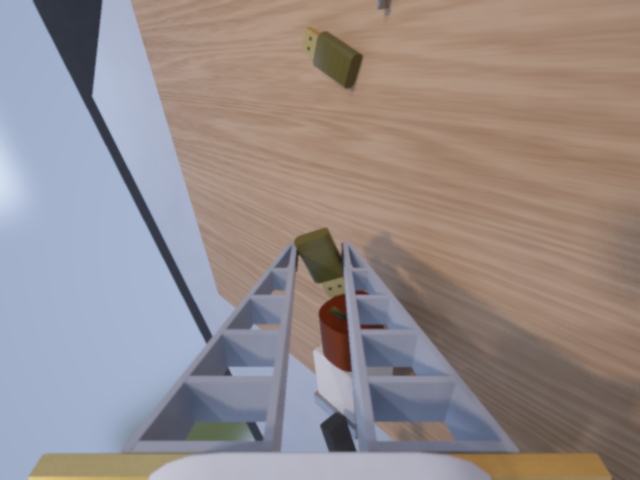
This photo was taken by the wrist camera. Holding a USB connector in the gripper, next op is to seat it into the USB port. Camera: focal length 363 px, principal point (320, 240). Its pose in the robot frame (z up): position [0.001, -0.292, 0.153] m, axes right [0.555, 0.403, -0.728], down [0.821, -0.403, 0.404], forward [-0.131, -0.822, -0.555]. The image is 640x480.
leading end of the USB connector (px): (338, 292)
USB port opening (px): (338, 313)
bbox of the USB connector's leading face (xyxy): [328, 286, 349, 298]
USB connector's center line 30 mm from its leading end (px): (317, 248)
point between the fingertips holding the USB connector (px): (319, 248)
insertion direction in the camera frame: [0.08, 0.85, 0.51]
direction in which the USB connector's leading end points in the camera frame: [0.38, 0.78, 0.49]
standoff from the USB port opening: 14 mm
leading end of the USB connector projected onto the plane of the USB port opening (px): (340, 312)
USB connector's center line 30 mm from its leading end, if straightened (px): (335, 244)
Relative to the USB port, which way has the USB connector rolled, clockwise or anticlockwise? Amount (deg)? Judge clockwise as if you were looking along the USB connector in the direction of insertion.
anticlockwise, 43°
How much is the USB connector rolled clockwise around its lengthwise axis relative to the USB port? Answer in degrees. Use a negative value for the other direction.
-43
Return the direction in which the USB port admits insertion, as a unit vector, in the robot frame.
[0.68, -0.73, 0.00]
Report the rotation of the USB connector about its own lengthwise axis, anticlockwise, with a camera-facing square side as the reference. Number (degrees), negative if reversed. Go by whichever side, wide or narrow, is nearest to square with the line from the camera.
-18
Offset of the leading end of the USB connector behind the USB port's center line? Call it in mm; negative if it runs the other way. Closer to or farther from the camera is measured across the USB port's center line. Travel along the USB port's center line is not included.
+1
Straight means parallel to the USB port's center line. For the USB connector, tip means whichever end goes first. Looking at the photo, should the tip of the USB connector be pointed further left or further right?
It should be pointed further left.
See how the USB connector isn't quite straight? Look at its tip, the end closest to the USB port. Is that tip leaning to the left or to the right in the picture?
Right
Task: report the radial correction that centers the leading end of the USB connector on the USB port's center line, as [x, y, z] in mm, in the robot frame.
[0.0, 0.0, 1.5]
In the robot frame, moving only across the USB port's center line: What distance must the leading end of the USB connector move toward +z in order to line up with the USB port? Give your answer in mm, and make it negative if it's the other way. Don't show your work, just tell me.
+2
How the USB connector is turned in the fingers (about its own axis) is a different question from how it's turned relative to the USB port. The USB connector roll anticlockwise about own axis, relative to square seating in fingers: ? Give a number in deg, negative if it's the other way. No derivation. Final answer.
-3
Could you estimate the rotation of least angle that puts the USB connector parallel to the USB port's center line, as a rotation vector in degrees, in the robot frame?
[-10, -9, -11]
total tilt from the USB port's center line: 18°
